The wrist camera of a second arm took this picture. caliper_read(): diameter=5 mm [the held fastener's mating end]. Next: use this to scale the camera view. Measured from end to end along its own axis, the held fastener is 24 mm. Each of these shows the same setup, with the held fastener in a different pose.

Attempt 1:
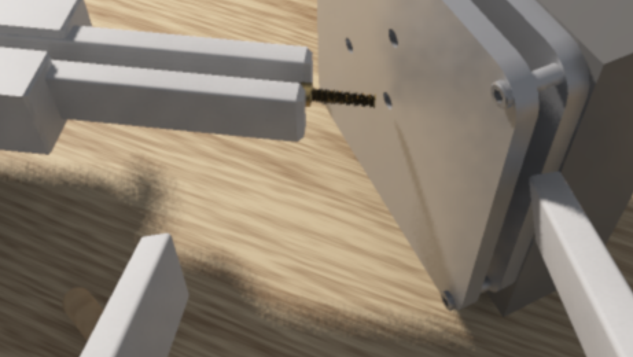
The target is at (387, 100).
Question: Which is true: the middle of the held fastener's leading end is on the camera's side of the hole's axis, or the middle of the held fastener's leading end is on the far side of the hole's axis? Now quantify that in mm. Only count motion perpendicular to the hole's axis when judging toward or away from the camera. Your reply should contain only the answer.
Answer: 0.5 mm to the camera's side
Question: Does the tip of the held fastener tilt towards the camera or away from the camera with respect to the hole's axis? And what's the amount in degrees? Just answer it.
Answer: 21° towards
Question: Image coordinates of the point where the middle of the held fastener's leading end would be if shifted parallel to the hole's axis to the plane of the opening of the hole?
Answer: (386, 97)
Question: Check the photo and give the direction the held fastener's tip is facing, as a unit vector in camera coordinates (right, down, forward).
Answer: [0.99, 0.09, -0.05]

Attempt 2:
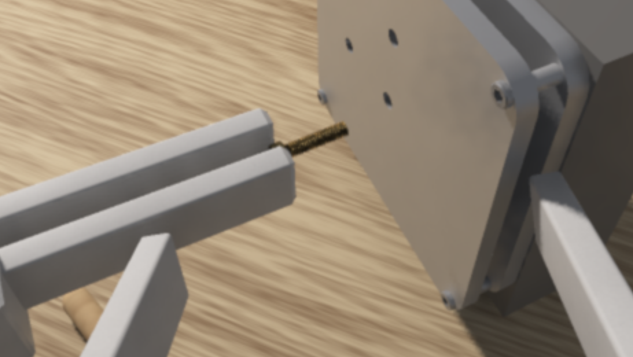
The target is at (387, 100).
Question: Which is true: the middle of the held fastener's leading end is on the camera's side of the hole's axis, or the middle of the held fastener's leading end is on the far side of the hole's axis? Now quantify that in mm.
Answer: 0.8 mm to the camera's side
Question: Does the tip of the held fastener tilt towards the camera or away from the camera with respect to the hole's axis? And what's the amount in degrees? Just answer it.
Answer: 2° towards
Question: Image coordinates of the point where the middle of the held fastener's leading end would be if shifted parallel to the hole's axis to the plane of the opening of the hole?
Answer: (392, 110)
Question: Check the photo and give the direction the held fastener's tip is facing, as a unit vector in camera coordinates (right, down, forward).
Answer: [0.89, -0.33, 0.30]

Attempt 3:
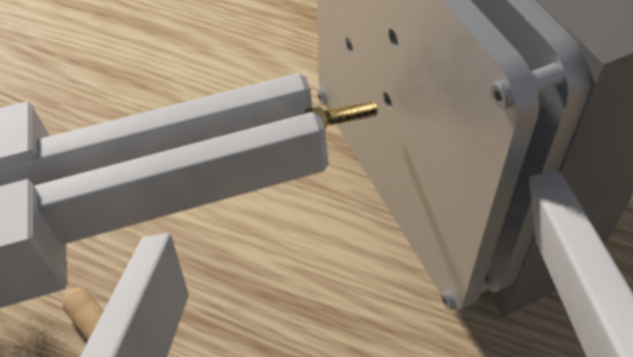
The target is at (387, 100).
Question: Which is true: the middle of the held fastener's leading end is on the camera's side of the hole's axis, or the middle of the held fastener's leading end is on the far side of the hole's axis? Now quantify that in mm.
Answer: 1.4 mm to the far side
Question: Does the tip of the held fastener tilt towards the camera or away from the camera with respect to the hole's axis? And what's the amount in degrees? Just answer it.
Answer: 18° away
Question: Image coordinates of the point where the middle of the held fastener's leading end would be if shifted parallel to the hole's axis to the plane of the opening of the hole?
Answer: (387, 104)
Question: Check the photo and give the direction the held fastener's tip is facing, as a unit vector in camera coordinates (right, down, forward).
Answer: [0.80, -0.11, 0.59]

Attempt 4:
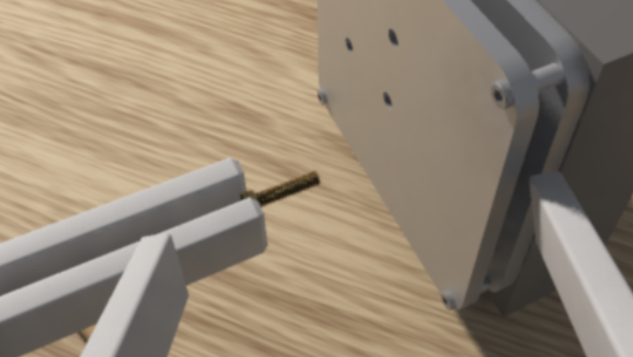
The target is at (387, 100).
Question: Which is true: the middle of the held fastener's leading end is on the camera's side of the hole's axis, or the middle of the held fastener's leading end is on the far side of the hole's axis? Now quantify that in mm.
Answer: 7.0 mm to the far side
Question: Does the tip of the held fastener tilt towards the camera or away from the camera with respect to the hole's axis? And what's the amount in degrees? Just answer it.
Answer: 0°
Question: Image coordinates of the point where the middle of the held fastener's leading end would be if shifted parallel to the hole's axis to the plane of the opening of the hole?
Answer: (397, 146)
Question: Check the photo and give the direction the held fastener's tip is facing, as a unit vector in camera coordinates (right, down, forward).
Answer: [0.90, -0.30, 0.32]

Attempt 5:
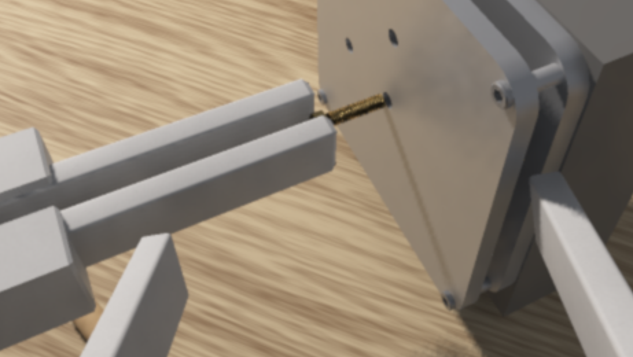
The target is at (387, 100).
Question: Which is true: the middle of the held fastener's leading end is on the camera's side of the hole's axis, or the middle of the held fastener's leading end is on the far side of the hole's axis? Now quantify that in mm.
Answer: 4.1 mm to the far side
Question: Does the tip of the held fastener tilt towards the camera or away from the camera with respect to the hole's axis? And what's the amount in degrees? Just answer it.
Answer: 0°
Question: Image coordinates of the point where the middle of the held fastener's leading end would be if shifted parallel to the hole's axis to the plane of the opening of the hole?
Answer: (382, 100)
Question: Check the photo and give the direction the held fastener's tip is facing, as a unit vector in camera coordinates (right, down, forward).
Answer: [0.89, -0.31, 0.33]

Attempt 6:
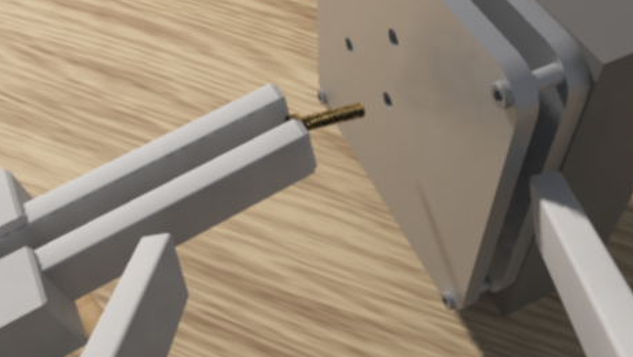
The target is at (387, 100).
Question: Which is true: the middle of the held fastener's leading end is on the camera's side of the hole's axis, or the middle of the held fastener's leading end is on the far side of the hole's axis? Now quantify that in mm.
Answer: 0.1 mm to the far side
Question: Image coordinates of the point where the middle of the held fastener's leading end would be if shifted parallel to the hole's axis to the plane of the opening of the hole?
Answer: (387, 100)
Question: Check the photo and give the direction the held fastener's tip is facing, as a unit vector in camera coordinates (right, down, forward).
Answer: [0.92, -0.21, 0.32]
